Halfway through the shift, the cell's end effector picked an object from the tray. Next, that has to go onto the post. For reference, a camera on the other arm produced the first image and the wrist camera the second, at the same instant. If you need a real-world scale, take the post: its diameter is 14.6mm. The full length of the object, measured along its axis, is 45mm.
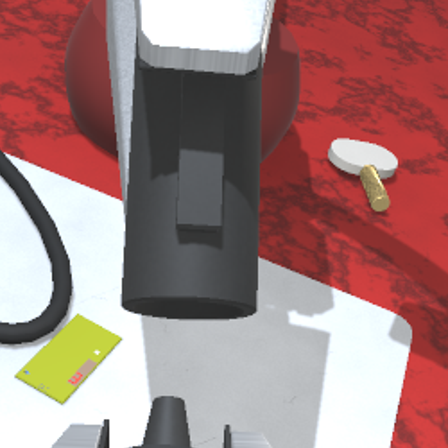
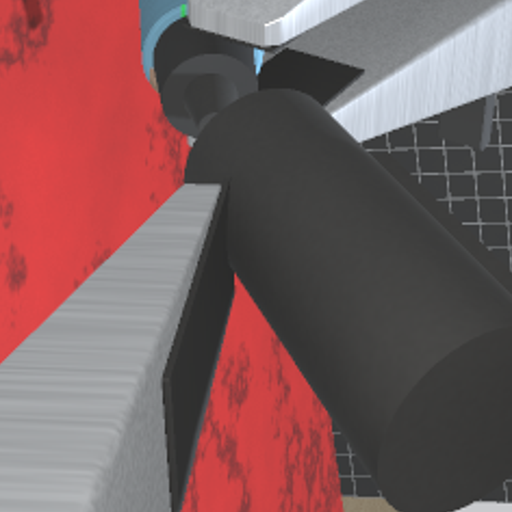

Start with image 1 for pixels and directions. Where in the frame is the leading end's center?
(188, 310)

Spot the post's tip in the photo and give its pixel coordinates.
(168, 401)

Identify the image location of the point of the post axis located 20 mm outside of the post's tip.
(175, 273)

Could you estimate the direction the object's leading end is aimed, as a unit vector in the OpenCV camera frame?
[-0.04, 0.97, -0.22]

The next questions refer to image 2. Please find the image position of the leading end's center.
(260, 160)

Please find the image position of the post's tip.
(215, 127)

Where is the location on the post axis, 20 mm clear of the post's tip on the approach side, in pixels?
(231, 217)

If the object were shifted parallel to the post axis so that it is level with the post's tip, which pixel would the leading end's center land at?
(248, 110)

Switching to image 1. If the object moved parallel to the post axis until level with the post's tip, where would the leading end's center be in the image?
(185, 391)

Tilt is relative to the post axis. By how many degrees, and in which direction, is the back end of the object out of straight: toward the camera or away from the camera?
17°, toward the camera

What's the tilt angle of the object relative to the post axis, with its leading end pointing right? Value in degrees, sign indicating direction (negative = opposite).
0

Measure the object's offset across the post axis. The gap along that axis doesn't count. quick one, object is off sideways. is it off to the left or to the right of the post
to the right

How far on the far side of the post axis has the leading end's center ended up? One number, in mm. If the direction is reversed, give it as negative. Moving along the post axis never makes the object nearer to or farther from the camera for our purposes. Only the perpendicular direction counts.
-4

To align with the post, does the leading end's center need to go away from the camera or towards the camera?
away

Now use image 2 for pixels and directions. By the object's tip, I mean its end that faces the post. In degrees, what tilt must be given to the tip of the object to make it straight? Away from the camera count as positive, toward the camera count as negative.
+3°

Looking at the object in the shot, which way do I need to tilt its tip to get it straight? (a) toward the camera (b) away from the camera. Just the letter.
b
